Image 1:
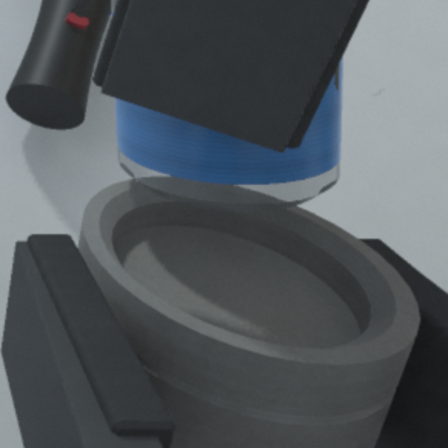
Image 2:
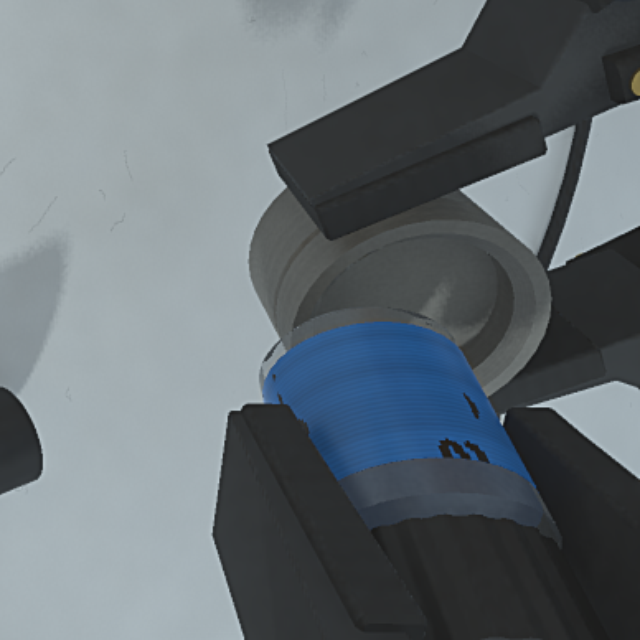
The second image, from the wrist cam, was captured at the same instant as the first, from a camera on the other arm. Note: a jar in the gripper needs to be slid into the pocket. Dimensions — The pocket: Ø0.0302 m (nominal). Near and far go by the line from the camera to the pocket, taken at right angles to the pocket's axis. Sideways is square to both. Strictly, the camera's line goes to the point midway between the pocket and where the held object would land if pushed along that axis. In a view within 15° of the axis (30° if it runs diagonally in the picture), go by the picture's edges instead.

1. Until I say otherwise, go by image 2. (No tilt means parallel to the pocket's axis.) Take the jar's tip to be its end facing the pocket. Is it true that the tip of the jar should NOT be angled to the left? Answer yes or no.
no
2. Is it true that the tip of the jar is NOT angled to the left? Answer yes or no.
yes
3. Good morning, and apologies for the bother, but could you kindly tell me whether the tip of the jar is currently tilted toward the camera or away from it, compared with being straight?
Toward
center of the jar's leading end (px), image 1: [222, 174]
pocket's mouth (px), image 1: [235, 252]
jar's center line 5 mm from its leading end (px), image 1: [221, 141]
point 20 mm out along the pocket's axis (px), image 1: [271, 114]
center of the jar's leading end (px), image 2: [352, 361]
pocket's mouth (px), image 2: [418, 328]
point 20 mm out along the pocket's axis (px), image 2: [494, 425]
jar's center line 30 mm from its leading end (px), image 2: [433, 567]
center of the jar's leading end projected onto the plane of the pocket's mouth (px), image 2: [339, 340]
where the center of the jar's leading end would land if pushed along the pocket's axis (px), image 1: [214, 204]
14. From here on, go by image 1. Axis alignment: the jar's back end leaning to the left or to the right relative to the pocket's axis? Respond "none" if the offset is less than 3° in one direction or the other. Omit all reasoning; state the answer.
left
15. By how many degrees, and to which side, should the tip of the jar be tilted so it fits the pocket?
11.4° to the left
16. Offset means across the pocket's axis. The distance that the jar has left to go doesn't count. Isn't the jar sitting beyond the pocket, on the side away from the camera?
Yes
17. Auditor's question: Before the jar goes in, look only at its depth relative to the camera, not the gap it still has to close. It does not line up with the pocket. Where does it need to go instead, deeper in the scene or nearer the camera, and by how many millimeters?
Nearer the camera, 11 mm
